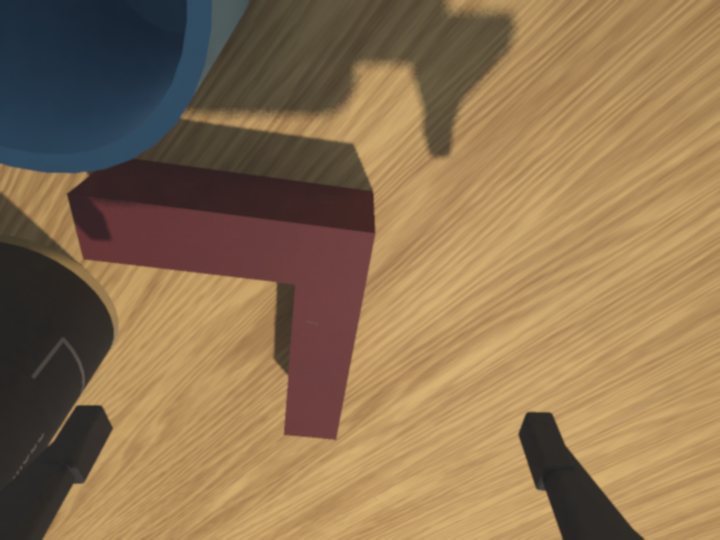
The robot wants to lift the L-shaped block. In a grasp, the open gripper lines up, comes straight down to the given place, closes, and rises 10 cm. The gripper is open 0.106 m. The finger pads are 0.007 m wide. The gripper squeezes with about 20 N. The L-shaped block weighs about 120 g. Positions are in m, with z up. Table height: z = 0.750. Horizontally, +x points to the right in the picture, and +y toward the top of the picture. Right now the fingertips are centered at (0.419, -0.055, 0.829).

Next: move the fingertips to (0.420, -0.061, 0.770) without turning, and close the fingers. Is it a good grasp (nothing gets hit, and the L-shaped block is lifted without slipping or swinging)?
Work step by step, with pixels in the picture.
Open fingertips: (190, 293) and (472, 297)
Their height above the table: 0.020 m
Way in: clear.
The fingers overlap it by 0.011 m from their tips.
Width at the pads: 0.024 m
Once gripped, the pads press on it about 5° from head-on.
Weight: about 120 g
Center of mass: (281, 287), 0.019 m horizontally from the middle of where it's gripped
The pads can hold that.
Answer: Yes.

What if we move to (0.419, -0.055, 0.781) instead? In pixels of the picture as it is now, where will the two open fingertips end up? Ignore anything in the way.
(174, 298) and (480, 303)

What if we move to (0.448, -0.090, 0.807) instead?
(257, 427) and (566, 431)
